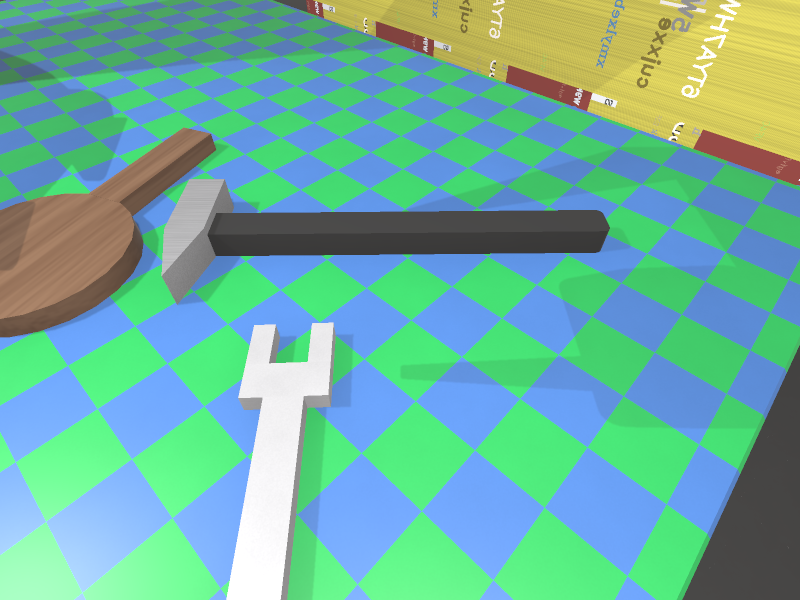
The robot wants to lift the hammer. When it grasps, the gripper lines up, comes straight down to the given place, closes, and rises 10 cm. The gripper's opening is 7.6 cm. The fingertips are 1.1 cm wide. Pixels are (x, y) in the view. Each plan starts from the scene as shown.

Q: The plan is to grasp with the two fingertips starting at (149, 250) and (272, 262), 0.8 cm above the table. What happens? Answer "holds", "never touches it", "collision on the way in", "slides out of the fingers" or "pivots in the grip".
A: holds

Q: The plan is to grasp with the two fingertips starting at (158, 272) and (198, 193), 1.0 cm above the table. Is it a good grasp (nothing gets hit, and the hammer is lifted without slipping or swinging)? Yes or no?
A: No

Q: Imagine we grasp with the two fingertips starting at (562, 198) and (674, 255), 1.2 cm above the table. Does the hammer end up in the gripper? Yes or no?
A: No

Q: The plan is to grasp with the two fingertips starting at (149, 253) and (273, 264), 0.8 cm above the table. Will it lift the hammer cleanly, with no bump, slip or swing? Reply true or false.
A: true

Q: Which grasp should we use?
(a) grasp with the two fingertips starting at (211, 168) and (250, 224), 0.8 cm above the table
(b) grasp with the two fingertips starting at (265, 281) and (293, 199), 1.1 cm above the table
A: (b)

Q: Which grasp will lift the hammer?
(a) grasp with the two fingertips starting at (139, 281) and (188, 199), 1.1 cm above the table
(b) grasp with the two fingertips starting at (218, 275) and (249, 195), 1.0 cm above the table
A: (b)
